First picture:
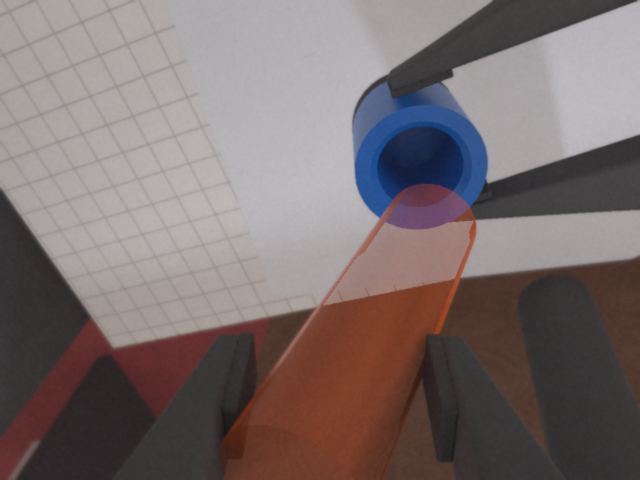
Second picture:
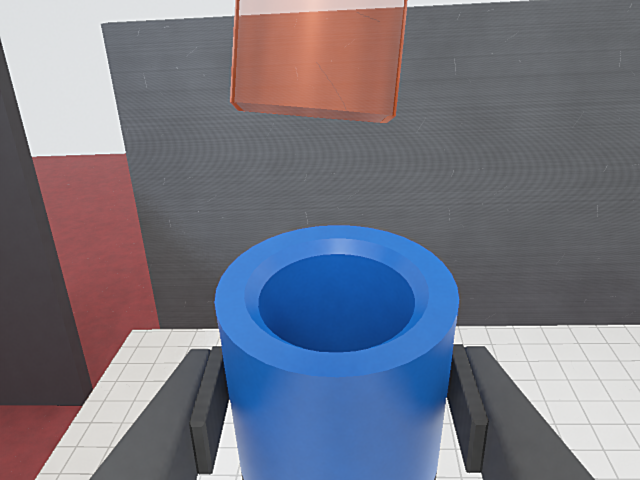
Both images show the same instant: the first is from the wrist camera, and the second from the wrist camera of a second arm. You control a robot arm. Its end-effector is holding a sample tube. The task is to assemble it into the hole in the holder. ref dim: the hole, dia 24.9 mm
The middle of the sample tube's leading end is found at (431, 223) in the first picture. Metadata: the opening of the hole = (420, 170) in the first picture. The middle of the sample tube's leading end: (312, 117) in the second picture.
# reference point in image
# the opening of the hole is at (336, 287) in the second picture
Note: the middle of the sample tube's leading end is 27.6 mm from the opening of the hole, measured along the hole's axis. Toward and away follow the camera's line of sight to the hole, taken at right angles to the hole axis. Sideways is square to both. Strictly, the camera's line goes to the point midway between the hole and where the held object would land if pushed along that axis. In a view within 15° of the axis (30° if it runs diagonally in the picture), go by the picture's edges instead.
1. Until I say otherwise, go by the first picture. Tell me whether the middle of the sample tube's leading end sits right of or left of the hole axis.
Left

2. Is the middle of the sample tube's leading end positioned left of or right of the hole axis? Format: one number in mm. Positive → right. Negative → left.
-1.7

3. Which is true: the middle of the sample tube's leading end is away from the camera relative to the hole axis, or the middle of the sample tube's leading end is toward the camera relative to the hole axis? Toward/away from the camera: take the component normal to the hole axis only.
Away

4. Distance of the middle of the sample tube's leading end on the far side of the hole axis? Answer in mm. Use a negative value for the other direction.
2.9

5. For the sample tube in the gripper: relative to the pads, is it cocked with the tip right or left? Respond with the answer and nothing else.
Right

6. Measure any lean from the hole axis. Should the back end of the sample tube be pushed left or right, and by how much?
Right, 21°

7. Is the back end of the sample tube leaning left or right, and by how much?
Left, 21°
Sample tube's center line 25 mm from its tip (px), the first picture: (402, 277)
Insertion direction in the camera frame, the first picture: [0.03, -0.45, 0.89]
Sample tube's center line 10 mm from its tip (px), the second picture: (318, 40)
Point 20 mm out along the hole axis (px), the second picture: (334, 173)
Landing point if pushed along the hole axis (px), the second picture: (318, 280)
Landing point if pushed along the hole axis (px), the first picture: (417, 181)

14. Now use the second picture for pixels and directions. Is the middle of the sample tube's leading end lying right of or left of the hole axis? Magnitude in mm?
2.8 mm left

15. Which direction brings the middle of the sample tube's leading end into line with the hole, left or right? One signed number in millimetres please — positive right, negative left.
2.8
